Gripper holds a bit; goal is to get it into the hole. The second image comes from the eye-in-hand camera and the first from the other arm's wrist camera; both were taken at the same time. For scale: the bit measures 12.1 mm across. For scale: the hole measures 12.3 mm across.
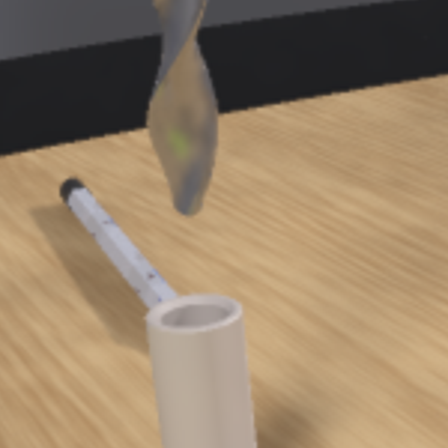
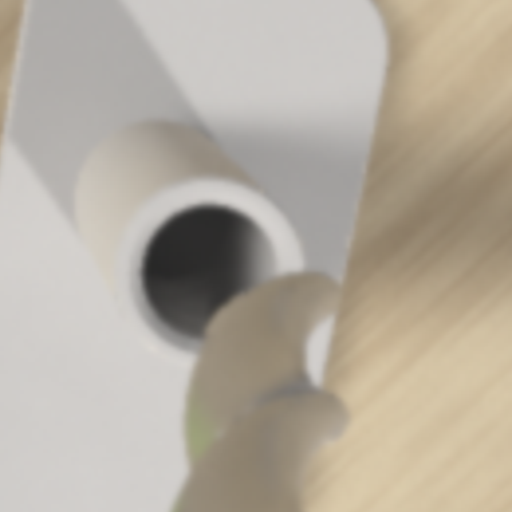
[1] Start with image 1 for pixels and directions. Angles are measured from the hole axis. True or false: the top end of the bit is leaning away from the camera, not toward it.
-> False
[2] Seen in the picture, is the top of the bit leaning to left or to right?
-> right
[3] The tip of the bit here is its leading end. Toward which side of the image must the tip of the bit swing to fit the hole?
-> Right
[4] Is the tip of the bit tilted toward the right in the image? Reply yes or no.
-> no
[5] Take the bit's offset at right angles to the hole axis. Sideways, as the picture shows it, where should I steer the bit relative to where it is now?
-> Further left
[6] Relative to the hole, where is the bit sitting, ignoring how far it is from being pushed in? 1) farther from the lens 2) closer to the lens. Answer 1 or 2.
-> 1
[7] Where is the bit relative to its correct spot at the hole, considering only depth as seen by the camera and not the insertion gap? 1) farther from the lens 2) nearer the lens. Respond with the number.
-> 1
